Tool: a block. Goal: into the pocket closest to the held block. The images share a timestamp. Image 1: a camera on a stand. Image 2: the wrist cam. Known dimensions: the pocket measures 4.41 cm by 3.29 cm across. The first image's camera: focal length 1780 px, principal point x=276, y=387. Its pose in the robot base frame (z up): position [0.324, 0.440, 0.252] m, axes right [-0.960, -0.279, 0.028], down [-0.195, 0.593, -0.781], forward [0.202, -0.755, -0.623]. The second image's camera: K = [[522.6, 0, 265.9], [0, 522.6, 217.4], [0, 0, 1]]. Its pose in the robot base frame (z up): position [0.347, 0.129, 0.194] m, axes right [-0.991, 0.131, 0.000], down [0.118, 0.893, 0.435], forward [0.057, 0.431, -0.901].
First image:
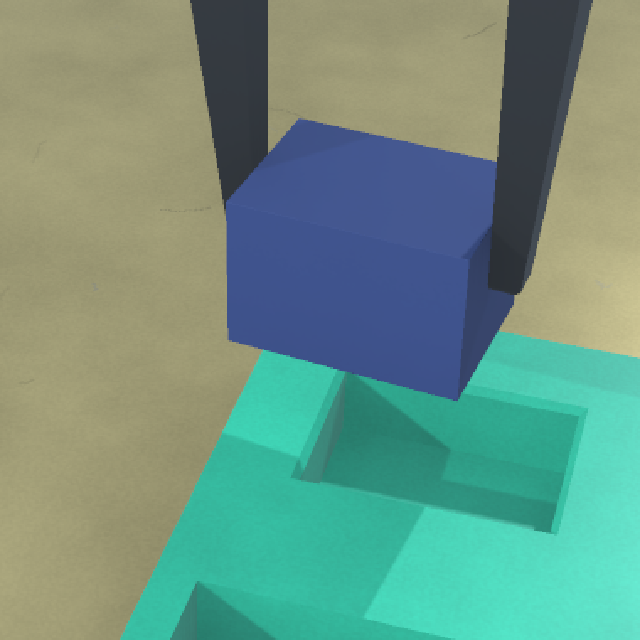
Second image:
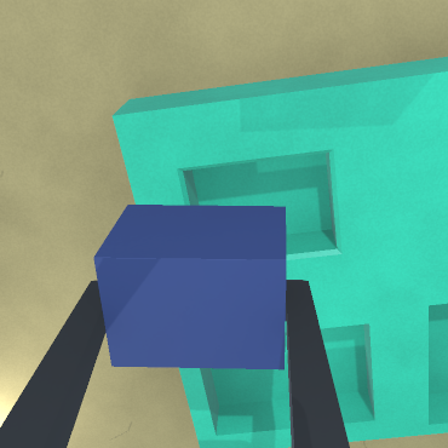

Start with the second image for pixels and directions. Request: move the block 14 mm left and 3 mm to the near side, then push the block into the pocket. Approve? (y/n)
No. That move goes the wrong way. Turn the block 8 deg counterclockwise, as seen from its back end. Shift the block 14 mm right and 3 mm to the near side. Then guide it straight in.
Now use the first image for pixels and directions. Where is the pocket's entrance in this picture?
x=443, y=442
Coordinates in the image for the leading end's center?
x=372, y=322
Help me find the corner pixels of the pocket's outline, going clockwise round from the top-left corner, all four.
x=346, y=364, x=580, y=410, x=551, y=528, x=299, y=474
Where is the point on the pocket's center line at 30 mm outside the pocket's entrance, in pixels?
x=458, y=305
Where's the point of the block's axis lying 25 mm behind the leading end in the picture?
x=378, y=198
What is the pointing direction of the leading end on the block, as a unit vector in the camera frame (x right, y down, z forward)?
[0.00, 0.79, 0.61]
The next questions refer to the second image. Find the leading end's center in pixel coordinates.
x=209, y=255
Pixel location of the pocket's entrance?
x=262, y=213
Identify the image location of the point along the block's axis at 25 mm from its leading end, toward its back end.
x=195, y=309
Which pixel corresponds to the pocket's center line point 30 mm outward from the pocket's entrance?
x=261, y=262
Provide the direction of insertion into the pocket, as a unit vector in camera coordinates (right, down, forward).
[0.00, -0.43, 0.90]
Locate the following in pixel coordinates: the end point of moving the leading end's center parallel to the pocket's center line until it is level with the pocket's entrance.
x=216, y=218
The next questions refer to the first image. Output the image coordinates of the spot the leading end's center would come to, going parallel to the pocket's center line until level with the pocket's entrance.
x=364, y=425
